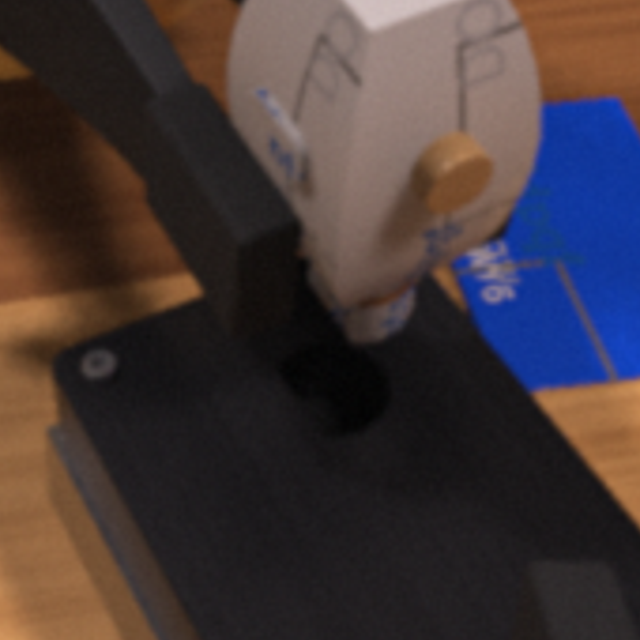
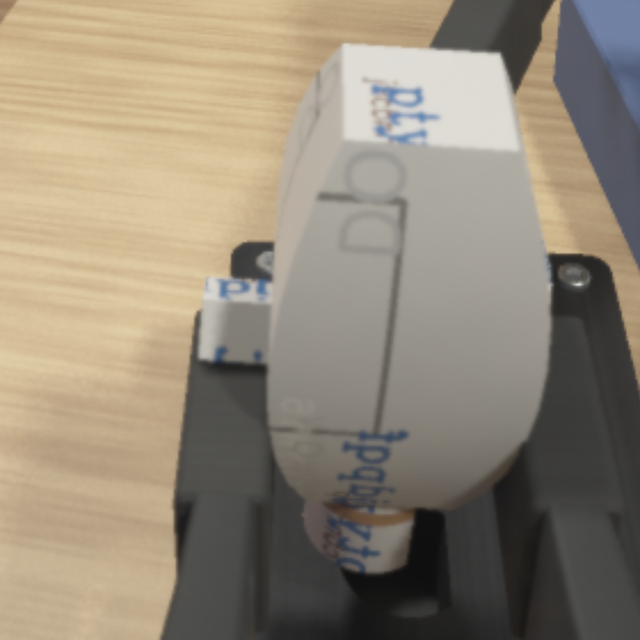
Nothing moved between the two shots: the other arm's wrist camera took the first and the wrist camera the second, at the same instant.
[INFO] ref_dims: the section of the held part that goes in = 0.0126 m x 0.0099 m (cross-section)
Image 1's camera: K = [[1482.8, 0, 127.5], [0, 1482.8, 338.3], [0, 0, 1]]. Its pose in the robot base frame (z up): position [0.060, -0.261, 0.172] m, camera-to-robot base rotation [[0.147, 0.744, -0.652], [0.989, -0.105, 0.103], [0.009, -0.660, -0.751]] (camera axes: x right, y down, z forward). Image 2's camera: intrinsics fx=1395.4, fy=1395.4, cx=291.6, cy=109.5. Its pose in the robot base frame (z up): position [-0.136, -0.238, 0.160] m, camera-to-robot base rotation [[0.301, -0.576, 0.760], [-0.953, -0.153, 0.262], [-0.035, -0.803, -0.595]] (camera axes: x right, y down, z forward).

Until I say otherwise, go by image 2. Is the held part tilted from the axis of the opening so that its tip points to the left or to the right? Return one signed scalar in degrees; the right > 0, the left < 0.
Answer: -1
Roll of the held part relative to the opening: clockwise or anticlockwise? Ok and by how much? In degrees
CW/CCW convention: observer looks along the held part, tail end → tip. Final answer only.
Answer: 0 degrees
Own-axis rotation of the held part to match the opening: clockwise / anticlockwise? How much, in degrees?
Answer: 0 degrees
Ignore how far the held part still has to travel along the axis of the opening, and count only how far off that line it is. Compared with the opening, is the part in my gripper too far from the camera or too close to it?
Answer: It's too close to the camera.
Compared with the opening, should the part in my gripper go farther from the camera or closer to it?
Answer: It should go farther from the camera.
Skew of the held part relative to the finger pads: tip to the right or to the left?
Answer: left
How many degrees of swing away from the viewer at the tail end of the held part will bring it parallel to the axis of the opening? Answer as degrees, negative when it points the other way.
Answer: -3
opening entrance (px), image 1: (330, 388)
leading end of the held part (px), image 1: (357, 301)
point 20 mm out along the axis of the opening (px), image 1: (339, 278)
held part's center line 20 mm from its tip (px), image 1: (369, 187)
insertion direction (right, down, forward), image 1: [0.06, 0.64, 0.77]
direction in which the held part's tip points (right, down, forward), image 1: [0.06, 0.59, 0.81]
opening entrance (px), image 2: (406, 556)
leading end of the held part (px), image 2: (366, 523)
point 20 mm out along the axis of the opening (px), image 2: (423, 430)
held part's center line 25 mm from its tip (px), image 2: (392, 335)
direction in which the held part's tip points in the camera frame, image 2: [-0.06, 0.83, 0.55]
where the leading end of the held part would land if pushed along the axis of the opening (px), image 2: (359, 583)
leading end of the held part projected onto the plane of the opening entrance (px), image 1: (351, 354)
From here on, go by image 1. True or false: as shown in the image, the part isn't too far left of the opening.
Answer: True
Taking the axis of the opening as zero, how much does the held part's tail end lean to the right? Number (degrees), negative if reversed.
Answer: 0
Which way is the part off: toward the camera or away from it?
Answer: Away from the camera, 6 mm.
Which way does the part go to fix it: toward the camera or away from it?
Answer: Toward the camera, 6 mm.
